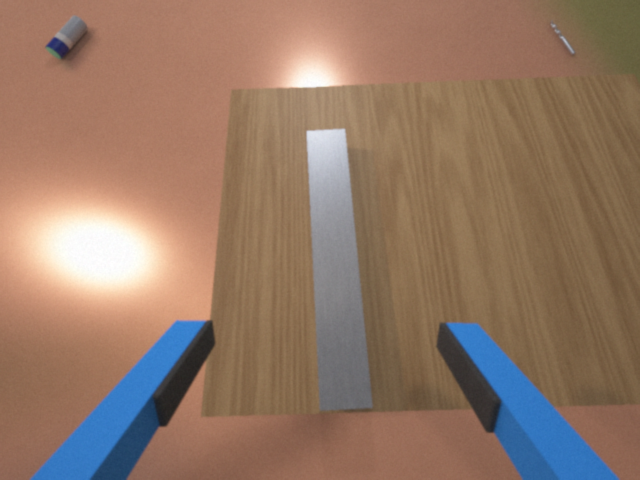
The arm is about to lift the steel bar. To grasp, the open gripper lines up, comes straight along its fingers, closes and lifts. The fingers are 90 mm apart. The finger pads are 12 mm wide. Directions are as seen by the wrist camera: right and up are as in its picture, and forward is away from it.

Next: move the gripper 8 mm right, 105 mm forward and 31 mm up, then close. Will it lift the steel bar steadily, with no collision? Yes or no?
Yes

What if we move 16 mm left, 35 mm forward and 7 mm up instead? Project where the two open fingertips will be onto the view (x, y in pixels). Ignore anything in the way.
(210, 296) and (378, 297)

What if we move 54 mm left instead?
(82, 331) and (303, 334)

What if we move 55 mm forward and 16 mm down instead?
(249, 327) and (397, 329)

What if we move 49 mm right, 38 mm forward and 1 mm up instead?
(331, 306) and (497, 307)

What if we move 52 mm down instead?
(214, 459) and (437, 463)

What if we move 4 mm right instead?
(224, 331) and (447, 334)

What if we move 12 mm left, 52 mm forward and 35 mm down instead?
(228, 360) and (379, 362)

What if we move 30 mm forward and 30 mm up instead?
(237, 254) and (411, 255)
